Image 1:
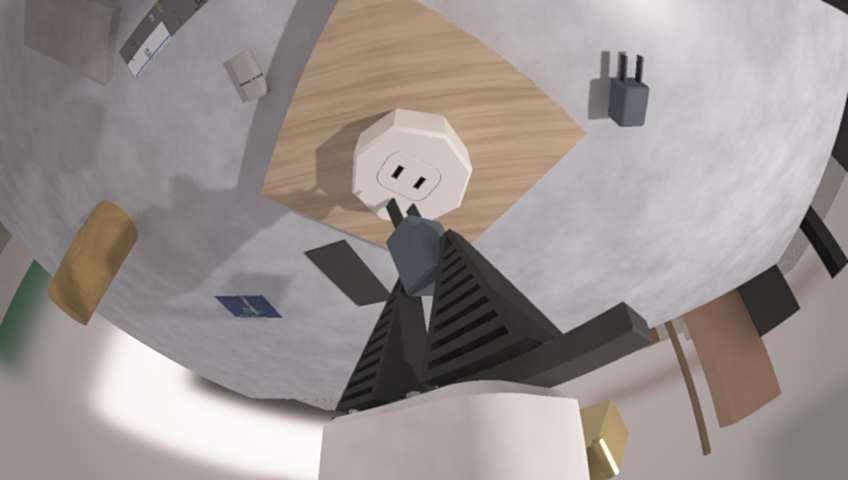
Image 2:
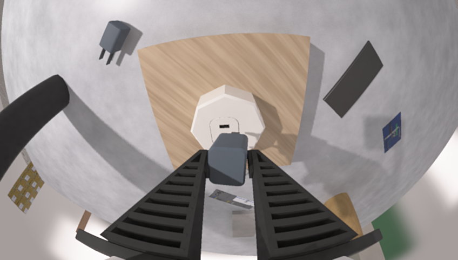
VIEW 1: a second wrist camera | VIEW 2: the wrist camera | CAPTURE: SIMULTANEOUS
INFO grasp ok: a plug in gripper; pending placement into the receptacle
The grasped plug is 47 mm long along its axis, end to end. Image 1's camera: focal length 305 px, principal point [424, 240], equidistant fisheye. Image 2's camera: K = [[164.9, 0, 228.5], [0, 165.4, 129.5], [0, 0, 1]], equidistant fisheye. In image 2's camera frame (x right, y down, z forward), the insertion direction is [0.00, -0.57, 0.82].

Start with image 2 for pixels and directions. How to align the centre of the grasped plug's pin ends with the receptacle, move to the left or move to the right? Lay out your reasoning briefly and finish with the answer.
Tip at [235, 140], receptacle at [225, 132]
Gap along the axis ≈ 12.2 mm
Pushed straight in, it lands at [235, 131]
Its miss has a component of 10.1 px to the right
Scale that way ≈ 1.19 px/mm
Offset = 10.1 / 1.19 = 8.5 mm
So: left

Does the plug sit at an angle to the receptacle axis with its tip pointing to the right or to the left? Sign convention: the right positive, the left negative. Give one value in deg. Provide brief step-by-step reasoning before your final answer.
Tip at [235, 140]
30 mm back along its center line: [230, 155]
If it were straight, that would be at [236, 169]
The difference has a component of 6.2 px to the left
At about 1.61 px/mm, that's 6.2 / 1.61 = 3.9 mm
Its rear end leans asin(3.9 / 30) = 7° that way, so its tip points to the right
So: 7

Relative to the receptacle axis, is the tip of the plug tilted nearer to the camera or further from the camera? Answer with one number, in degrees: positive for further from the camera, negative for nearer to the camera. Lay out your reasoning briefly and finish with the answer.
Tip at [235, 140]
30 mm back along its center line: [230, 155]
If it were straight, that would be at [236, 169]
The difference has a component of 11.7 px nearer to the camera
At about 1.11 px/mm, that's 11.7 / 1.11 = 10.5 mm
Its rear end leans asin(10.5 / 30) = 20° that way, so its tip points further from the camera
So: 20
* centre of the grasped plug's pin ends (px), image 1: [400, 204]
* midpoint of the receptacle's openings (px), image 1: [408, 177]
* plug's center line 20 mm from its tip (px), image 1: [414, 234]
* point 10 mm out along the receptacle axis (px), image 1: [408, 189]
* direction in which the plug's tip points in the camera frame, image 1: [-0.37, -0.75, 0.55]
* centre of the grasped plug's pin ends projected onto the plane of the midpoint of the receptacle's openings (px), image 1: [401, 189]
